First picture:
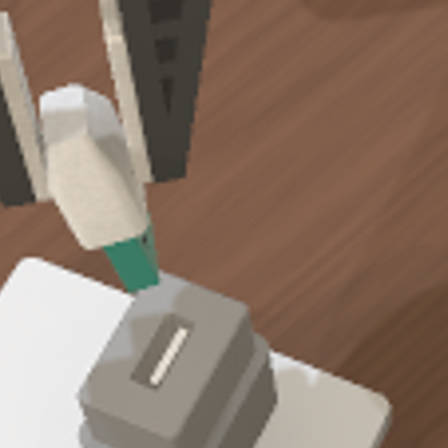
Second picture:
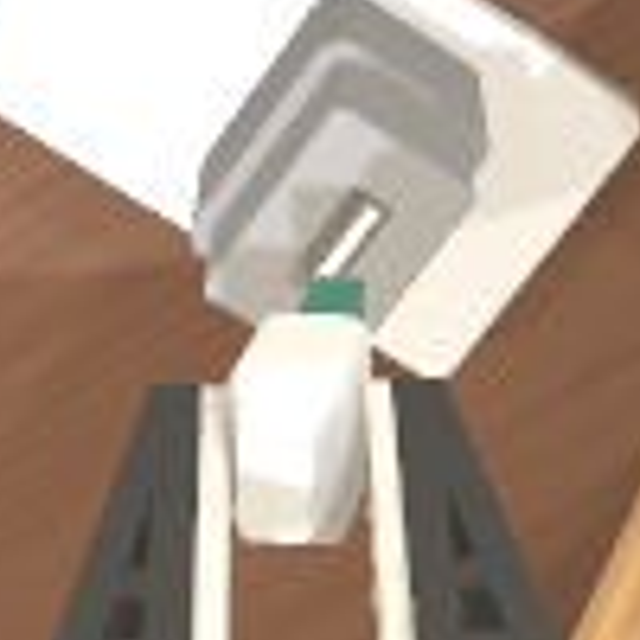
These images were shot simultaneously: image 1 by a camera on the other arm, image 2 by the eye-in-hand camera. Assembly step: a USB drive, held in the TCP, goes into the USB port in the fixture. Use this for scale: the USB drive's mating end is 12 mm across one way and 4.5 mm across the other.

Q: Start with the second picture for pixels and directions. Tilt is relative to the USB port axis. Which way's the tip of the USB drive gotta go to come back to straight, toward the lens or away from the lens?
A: Toward
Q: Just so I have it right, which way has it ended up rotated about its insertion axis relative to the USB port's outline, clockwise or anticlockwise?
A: Anticlockwise
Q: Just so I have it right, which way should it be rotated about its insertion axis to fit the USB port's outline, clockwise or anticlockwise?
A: Clockwise
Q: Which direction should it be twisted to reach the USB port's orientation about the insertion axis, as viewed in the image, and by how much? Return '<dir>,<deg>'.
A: clockwise,35.9
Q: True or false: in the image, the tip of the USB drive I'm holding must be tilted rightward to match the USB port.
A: False
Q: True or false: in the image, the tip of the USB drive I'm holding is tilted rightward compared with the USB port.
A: True
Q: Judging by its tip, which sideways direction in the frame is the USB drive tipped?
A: Right
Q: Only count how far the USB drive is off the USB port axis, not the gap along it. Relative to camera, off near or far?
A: Near
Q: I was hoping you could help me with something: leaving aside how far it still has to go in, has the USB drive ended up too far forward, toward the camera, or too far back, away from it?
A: forward
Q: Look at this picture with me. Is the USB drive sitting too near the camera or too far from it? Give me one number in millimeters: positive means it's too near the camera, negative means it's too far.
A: +1.9 mm
